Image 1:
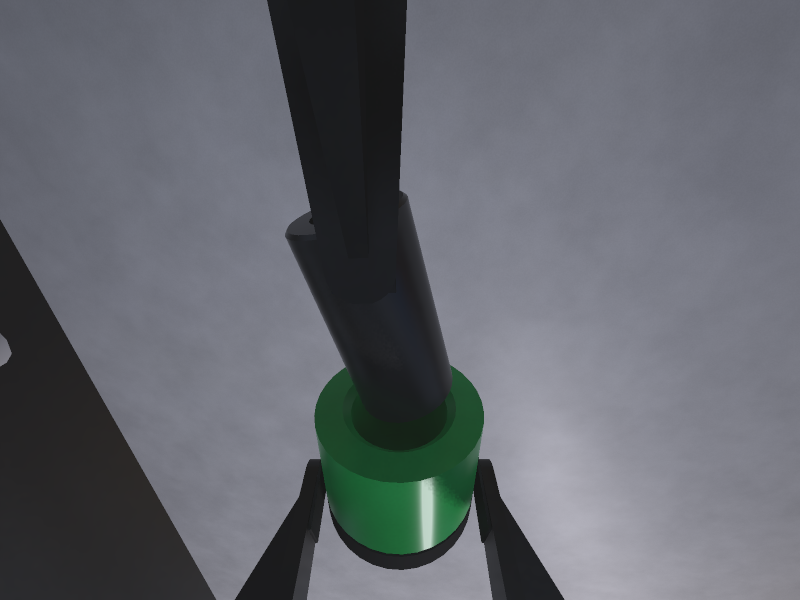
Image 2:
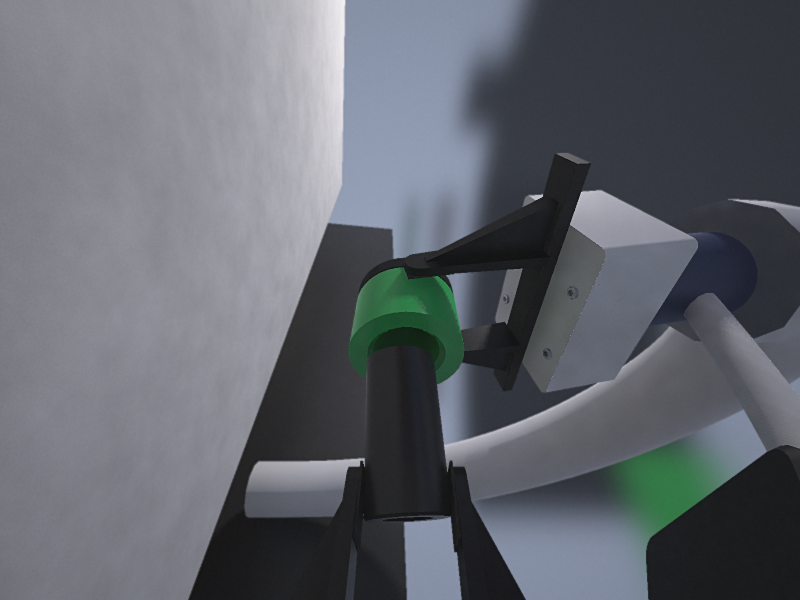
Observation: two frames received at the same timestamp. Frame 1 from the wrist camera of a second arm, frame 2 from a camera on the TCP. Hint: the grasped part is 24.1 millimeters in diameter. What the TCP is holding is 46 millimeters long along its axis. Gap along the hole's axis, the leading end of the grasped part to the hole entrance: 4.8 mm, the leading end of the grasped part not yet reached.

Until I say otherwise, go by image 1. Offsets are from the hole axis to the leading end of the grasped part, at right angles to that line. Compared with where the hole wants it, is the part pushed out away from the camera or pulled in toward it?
Pushed out

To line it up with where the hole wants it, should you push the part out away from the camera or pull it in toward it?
Pull in

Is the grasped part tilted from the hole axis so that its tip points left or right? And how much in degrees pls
Right, 15°

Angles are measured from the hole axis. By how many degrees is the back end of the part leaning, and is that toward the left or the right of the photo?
15°, toward the left.

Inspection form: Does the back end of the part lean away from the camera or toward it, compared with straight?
The back end leans 3° toward the camera.

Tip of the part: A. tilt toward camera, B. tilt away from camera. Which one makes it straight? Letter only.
A
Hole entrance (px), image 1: [399, 402]
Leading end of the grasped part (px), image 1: [405, 382]
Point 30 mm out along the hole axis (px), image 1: [398, 300]
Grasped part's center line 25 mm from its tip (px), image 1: [377, 303]
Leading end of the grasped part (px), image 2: [400, 362]
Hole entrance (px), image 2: [406, 355]
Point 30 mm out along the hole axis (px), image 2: [407, 431]
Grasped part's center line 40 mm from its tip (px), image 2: [406, 491]
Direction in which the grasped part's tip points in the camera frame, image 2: [-0.04, -0.79, 0.61]
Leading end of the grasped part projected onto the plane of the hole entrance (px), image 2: [400, 352]
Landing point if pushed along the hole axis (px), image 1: [405, 396]

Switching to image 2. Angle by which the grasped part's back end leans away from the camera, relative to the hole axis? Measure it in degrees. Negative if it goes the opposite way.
15

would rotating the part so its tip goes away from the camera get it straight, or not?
yes
